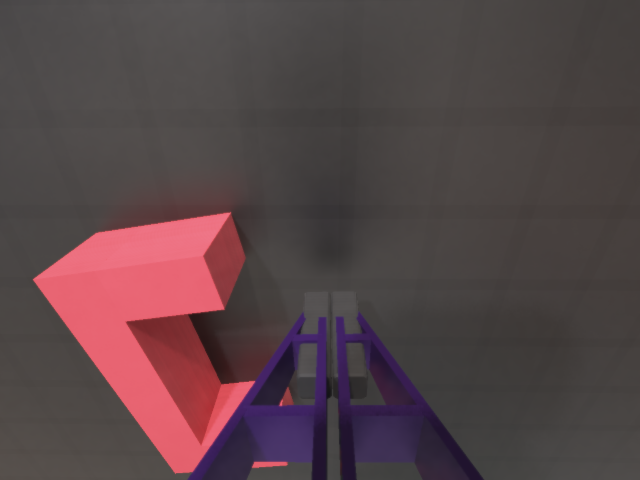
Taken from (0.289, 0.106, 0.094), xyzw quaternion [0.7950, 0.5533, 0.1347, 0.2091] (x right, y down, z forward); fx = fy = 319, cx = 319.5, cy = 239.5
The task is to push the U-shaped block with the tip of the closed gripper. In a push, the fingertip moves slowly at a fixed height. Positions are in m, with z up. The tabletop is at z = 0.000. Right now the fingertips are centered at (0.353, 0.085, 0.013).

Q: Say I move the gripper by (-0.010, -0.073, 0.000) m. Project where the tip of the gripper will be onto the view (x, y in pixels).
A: (127, 336)

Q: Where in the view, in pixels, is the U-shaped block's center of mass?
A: (184, 360)

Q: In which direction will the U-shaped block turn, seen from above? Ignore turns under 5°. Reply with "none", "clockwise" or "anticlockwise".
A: anticlockwise

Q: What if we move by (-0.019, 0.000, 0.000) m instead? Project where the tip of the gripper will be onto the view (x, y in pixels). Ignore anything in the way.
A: (309, 255)

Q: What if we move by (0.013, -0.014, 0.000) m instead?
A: (306, 339)
